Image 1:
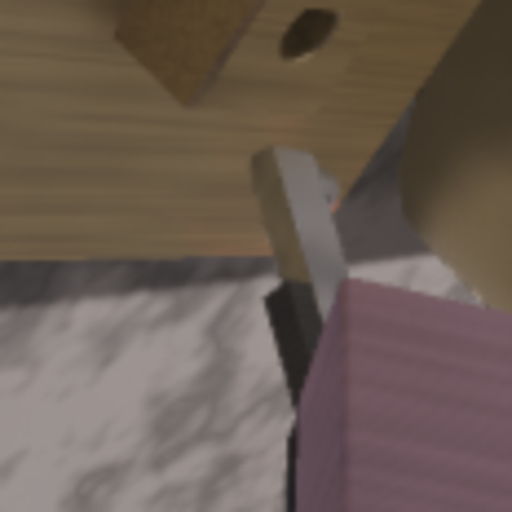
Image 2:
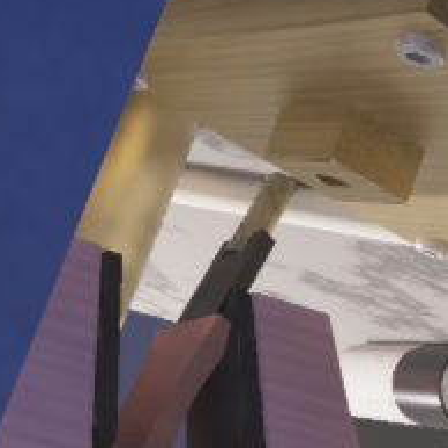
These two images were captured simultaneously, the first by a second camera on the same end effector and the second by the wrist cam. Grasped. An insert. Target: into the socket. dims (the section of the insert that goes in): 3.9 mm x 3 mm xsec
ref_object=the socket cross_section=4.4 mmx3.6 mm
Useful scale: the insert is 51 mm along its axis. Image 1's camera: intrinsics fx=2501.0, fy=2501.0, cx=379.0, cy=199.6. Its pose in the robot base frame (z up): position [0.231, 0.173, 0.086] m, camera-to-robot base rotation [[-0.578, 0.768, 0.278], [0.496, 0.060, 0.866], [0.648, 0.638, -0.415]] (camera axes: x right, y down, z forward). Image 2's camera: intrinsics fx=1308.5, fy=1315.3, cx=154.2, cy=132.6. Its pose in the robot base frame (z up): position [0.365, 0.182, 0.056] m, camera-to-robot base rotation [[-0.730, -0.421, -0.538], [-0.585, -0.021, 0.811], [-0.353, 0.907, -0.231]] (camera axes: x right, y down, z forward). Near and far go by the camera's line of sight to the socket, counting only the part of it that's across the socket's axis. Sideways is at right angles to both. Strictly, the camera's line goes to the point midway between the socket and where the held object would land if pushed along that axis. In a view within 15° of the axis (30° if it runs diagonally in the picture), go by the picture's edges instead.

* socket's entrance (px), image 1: [311, 31]
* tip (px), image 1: [280, 158]
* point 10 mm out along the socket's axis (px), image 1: [426, 141]
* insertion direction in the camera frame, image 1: [-0.65, -0.64, 0.42]
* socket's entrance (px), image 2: [333, 182]
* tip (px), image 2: [283, 183]
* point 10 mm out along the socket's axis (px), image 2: [305, 262]
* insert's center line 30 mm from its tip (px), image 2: [163, 392]
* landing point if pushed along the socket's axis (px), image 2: [292, 158]
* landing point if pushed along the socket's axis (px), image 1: [246, 124]

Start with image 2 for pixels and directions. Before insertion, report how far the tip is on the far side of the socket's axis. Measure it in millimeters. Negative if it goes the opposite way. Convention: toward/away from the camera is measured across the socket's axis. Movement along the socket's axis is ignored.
-4

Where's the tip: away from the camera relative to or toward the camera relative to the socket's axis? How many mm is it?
toward, 4 mm

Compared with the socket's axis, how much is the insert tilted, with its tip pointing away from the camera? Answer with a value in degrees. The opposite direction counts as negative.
+24.3

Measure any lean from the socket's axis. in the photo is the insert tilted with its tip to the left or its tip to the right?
right

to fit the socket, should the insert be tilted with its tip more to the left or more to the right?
left

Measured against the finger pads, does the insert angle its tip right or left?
right

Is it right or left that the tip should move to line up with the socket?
right

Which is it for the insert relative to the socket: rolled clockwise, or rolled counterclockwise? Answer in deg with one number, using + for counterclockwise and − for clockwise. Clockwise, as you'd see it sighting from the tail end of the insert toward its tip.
+4.6

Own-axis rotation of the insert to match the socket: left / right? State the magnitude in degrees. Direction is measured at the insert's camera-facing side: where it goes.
right, 4.6°

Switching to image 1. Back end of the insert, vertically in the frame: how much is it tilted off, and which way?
24.7°, down

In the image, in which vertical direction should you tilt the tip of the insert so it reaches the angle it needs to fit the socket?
Down

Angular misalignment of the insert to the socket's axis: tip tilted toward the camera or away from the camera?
away

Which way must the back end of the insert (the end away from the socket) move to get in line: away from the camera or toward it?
Away from the camera
